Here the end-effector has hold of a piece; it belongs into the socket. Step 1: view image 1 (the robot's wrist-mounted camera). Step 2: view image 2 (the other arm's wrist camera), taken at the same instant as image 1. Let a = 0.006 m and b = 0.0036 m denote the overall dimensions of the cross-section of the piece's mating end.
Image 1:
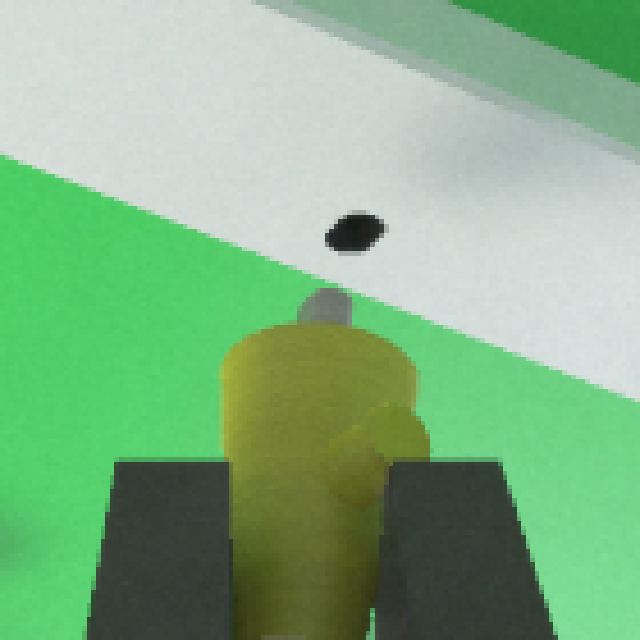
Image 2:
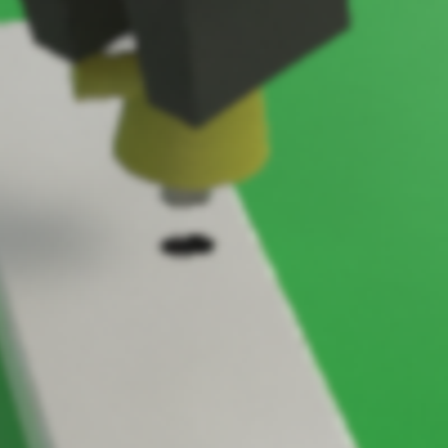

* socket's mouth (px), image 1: (355, 233)
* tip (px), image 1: (325, 304)
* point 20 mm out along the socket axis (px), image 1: (346, 447)
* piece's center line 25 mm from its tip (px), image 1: (299, 608)
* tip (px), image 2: (185, 198)
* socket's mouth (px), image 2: (187, 245)
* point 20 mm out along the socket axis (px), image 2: (196, 99)
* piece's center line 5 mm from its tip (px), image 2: (188, 162)
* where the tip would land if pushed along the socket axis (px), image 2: (181, 263)
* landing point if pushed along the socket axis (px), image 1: (330, 212)
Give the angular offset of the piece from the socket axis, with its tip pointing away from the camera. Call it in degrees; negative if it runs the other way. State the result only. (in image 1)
1
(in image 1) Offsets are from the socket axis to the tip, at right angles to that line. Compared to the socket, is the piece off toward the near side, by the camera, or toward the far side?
Toward the near side, 3.0 mm.
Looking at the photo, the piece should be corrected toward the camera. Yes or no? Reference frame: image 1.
No
